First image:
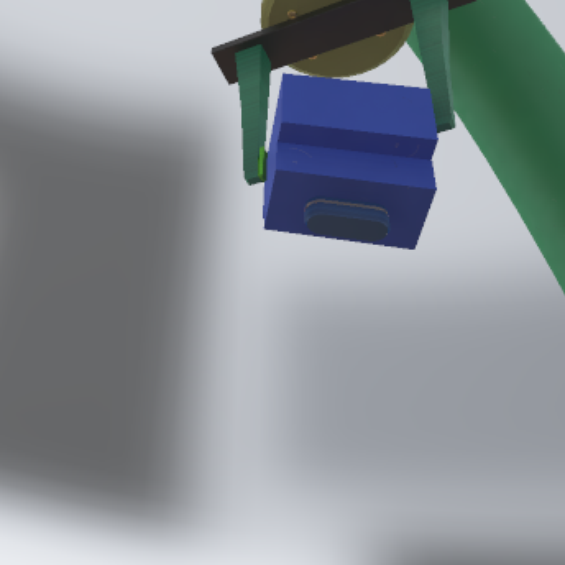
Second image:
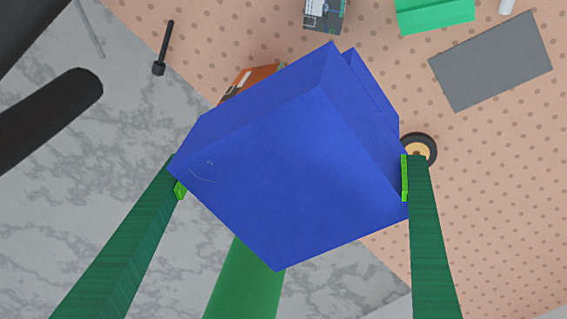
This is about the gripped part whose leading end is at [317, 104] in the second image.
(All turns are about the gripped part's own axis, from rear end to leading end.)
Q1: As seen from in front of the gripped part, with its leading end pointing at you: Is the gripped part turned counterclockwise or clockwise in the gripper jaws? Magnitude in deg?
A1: Clockwise, 31°

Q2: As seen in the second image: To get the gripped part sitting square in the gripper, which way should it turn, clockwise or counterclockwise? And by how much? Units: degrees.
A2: Clockwise, 31°

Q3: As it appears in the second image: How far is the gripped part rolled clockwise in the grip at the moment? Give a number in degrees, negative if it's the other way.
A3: -31
